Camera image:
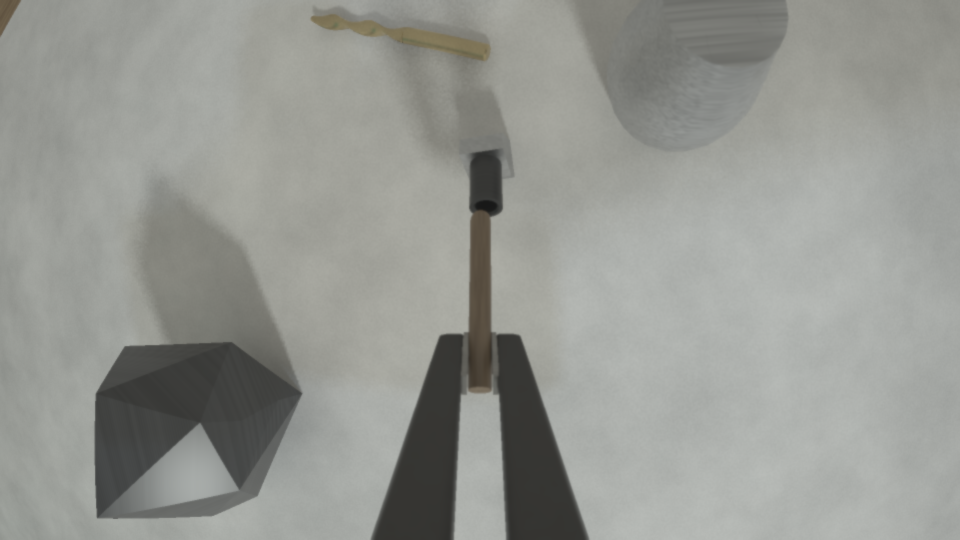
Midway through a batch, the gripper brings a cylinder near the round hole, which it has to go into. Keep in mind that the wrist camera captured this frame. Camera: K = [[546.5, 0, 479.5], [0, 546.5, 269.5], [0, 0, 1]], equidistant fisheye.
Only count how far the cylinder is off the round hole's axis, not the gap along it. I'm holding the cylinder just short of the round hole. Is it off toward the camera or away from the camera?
It's off toward the camera.

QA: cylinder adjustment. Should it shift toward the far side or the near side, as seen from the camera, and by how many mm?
Far side, 3.8 mm

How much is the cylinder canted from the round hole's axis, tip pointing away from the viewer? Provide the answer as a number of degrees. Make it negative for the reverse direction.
0
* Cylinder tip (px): (480, 212)
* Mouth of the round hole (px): (486, 207)
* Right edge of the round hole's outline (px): (497, 207)
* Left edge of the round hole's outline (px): (474, 207)
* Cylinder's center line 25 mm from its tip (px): (480, 282)
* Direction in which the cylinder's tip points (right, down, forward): [0.00, -0.88, 0.48]
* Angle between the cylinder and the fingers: 41 deg
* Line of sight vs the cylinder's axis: 55 deg
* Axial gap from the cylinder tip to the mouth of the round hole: 4.5 mm
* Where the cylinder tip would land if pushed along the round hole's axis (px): (480, 201)
